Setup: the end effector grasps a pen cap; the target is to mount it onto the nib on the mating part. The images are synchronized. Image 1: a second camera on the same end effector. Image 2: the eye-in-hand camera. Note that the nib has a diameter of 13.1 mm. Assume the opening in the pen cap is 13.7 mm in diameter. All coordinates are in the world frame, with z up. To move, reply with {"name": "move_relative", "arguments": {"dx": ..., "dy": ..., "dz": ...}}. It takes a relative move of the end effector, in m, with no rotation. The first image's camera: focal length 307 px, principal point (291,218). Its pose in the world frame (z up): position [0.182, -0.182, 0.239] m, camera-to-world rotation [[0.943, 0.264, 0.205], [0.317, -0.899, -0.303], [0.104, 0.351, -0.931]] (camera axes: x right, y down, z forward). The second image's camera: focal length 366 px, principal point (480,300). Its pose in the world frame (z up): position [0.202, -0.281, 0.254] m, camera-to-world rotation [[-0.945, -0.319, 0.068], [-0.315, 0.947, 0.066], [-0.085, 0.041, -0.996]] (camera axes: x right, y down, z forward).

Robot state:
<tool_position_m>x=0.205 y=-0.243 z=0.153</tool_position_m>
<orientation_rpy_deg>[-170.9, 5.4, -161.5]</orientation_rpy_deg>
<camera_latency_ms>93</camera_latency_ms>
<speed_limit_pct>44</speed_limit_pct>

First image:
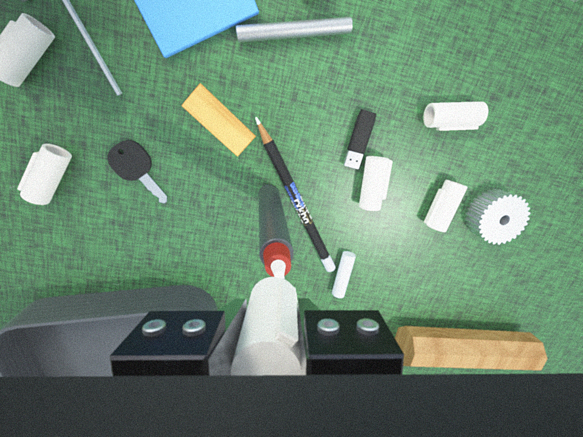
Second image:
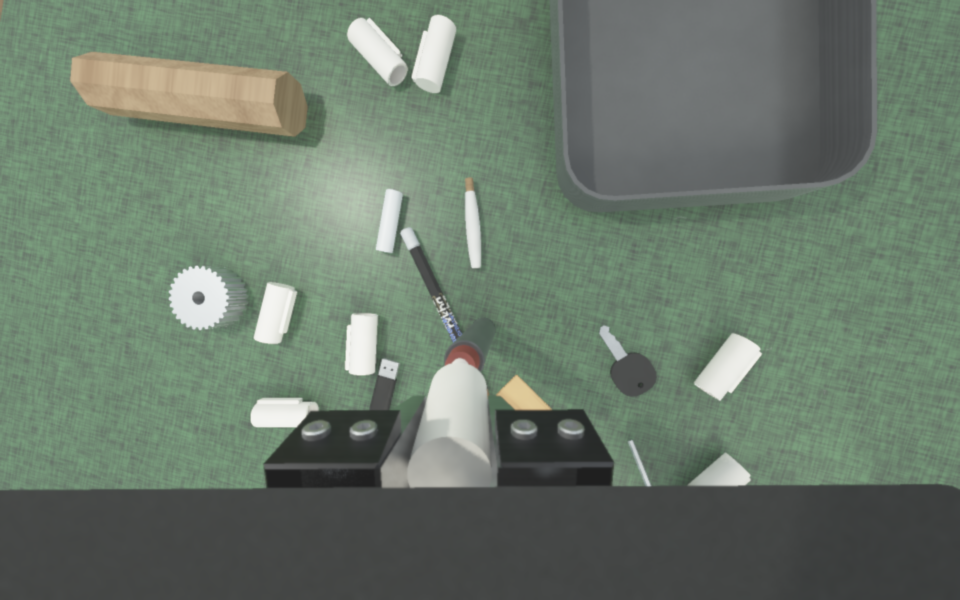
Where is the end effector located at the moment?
x=0.205 y=-0.243 z=0.153
